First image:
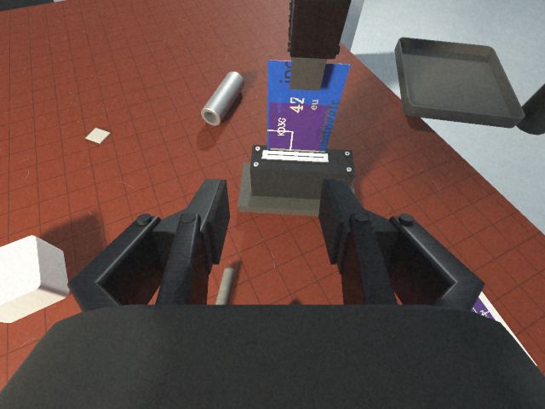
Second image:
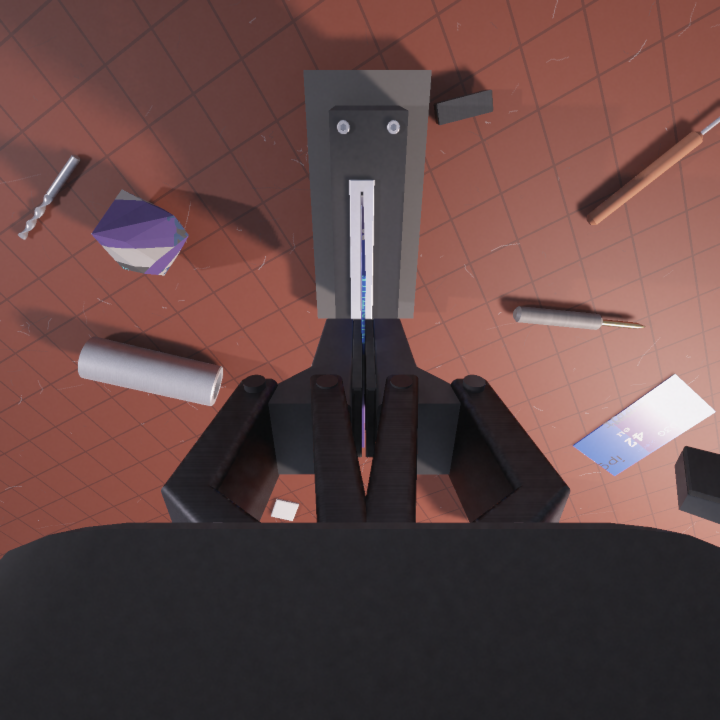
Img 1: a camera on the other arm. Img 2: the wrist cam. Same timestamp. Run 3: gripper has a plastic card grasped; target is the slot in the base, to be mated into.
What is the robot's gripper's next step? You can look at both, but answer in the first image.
It's lined up and straight, so slide it straight in.
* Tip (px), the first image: (296, 150)
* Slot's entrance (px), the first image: (295, 155)
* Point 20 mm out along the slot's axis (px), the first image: (297, 141)
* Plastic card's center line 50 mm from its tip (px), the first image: (302, 107)
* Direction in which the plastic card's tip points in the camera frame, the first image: [-0.02, 0.50, 0.87]
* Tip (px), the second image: (362, 260)
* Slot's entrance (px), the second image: (361, 255)
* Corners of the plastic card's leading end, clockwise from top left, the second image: (361, 199), (363, 199), (362, 314), (360, 314)
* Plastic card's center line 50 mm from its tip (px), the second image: (362, 312)
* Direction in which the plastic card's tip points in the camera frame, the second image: [0.00, -0.54, 0.84]
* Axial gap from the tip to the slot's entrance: 7 mm
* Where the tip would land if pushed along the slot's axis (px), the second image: (362, 255)
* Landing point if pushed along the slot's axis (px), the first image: (295, 155)
